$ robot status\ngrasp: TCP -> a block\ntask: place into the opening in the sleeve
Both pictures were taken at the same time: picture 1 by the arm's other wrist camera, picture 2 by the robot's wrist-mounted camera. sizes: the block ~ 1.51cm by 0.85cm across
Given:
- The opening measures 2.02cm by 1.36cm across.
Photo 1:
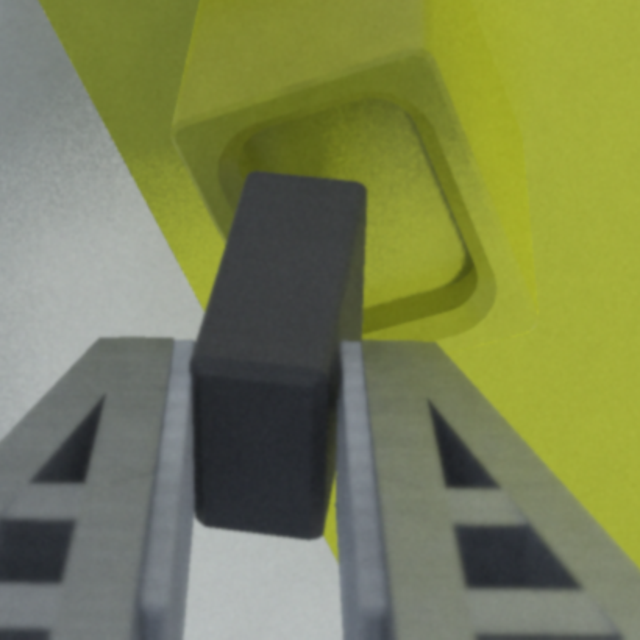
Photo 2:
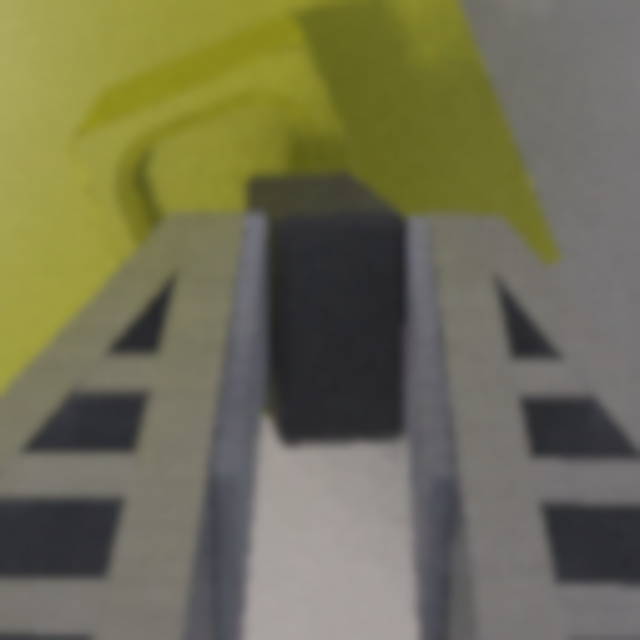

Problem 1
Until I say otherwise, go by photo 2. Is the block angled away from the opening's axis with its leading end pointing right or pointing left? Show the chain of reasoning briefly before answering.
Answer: Leading end at [299, 271]
20 mm back along its center line: [342, 329]
If it were straight, that would be at [311, 344]
The difference has a component of 30.9 px right
At about 15.61 px/mm, that's 30.9 / 15.61 = 2.0 mm
Its tail end leans asin(2.0 / 20) = 6° that way, so its leading end points left
Final answer: left
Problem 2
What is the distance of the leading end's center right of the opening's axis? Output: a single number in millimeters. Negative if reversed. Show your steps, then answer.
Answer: Leading end at [299, 271], opening at [250, 245]
Gap along the axis ≈ 4.3 mm
Pushed straight in, it lands at [297, 258]
Its miss has a component of 47.0 px right
Scale that way ≈ 12.84 px/mm
Offset = 47.0 / 12.84 = 3.7 mm
Final answer: +3.7
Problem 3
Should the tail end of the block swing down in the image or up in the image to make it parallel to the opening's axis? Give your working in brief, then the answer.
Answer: Leading end at [299, 271]
20 mm back along its center line: [342, 329]
If it were straight, that would be at [311, 344]
The difference has a component of 13.7 px up in the image
At about 15.23 px/mm, that's 13.7 / 15.23 = 0.9 mm
Its tail end leans asin(0.9 / 20) = 3° that way, so its leading end points down in the image
Final answer: down
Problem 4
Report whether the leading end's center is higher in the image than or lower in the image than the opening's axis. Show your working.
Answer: Leading end at [299, 271], opening at [250, 245]
Gap along the axis ≈ 4.3 mm
Pushed straight in, it lands at [297, 258]
Its miss has a component of 13.5 px down in the image
Scale that way ≈ 12.58 px/mm
Offset = 13.5 / 12.58 = 1.1 mm
Final answer: lower
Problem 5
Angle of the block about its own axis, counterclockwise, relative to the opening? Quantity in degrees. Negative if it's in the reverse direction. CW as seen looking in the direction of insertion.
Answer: -22
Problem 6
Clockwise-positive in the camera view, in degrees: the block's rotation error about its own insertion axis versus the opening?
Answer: 22°
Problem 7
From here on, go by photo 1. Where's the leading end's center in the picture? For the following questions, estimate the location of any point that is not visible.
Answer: [307, 254]
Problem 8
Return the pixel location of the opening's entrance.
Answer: [359, 233]
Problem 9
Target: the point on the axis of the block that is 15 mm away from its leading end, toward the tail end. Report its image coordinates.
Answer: [271, 397]
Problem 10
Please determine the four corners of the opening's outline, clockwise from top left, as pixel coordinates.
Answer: [221, 151], [399, 96], [490, 311], [323, 356]
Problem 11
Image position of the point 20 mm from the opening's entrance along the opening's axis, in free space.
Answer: [350, 413]
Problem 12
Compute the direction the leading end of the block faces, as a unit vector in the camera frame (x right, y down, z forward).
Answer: [0.16, -0.59, 0.79]
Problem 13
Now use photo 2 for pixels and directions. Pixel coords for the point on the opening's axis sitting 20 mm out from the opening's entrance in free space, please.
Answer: [253, 311]
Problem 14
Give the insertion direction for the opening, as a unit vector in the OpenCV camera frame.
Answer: [-0.07, -0.12, 0.99]
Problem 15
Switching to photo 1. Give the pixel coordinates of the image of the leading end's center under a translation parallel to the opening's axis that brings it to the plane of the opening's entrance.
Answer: [310, 219]
